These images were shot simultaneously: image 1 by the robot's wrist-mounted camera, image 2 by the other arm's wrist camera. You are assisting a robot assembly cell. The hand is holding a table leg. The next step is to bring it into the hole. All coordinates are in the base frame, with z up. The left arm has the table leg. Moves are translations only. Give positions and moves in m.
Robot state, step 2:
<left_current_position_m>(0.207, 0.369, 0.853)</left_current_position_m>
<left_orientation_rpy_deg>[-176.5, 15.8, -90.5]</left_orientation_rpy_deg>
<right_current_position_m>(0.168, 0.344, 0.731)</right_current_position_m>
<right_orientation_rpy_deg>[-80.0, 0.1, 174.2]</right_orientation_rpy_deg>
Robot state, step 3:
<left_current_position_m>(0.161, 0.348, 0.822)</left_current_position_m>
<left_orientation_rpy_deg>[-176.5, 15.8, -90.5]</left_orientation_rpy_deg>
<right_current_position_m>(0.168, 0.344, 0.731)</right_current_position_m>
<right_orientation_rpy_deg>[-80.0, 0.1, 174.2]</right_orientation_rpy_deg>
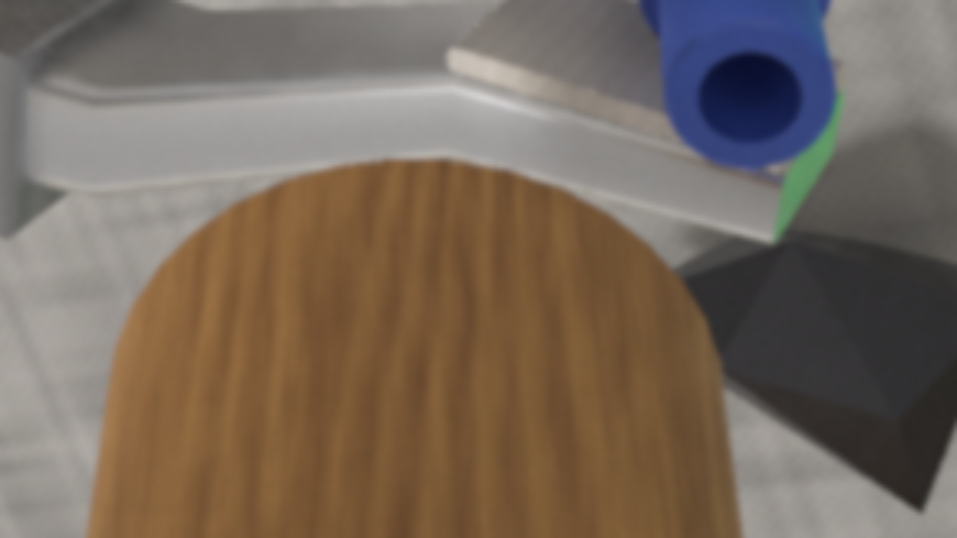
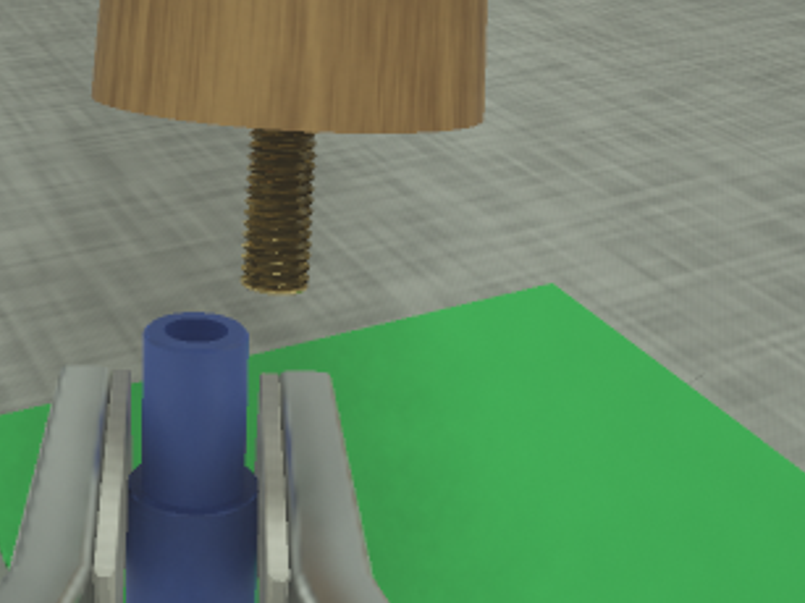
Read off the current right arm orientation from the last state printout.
[-80.0, 0.1, 174.2]

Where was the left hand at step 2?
(0.207, 0.369, 0.853)

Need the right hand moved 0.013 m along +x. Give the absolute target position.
(0.181, 0.344, 0.731)
